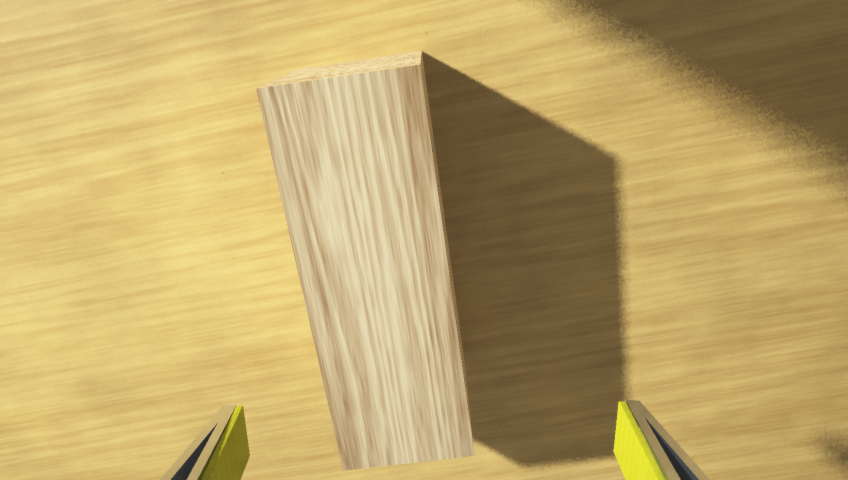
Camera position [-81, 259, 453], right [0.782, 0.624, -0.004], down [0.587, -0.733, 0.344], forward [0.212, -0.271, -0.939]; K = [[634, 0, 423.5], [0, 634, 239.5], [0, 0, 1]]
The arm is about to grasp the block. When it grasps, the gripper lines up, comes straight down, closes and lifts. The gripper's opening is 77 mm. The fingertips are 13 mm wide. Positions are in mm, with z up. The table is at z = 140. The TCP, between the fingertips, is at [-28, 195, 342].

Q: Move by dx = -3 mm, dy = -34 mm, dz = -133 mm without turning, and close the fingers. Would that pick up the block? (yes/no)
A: yes
